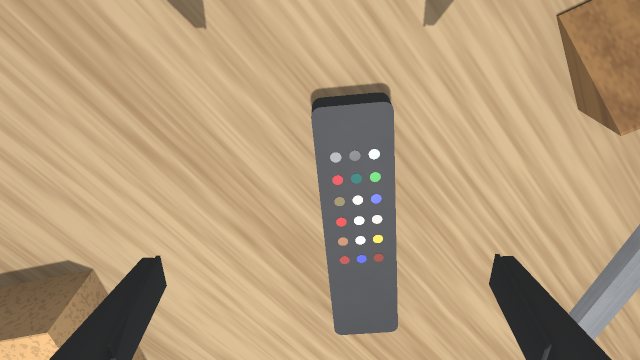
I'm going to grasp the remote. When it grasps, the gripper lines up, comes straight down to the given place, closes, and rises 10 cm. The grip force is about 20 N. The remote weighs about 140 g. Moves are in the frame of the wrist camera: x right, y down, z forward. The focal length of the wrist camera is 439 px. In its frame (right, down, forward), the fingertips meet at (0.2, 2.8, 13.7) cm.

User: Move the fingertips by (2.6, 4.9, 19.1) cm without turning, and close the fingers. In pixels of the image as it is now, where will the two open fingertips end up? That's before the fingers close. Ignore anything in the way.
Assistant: (288, 283) and (425, 282)

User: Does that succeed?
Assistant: Yes
